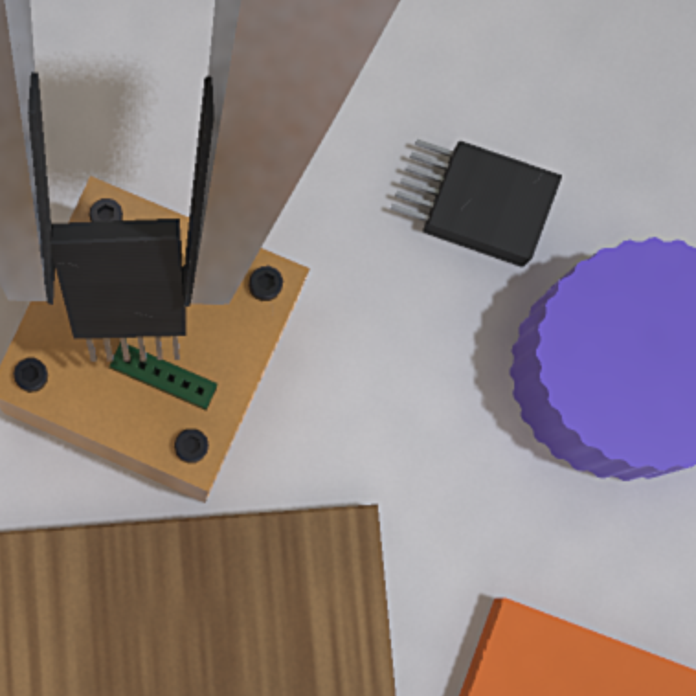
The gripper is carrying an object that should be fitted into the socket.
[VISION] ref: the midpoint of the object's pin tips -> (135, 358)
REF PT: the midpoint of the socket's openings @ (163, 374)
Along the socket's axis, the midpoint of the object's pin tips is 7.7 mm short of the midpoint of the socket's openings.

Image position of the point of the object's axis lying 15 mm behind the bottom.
(124, 290)
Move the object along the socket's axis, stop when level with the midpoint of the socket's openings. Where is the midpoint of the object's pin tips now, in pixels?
(137, 372)
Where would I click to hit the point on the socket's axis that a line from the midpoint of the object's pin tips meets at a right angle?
(162, 360)
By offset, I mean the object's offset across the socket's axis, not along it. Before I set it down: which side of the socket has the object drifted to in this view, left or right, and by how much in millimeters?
Left, 4 millimeters
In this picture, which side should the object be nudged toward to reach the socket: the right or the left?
It should be nudged toward the right.
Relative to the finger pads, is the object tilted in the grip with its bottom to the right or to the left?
right
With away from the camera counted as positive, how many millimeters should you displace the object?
-1 mm
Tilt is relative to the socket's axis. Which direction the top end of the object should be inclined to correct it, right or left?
It should be inclined to the right.
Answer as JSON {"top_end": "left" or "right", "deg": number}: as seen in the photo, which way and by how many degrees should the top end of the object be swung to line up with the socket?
{"top_end": "right", "deg": 2}
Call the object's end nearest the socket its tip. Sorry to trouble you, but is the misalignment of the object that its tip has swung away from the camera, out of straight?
No
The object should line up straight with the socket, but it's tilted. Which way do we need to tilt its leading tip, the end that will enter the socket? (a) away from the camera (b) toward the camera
a
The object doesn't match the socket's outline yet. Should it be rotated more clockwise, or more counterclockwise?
It should be rotated more clockwise.
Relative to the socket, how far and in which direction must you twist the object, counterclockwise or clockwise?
Twist it 23° clockwise.
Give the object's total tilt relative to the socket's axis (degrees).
21 deg
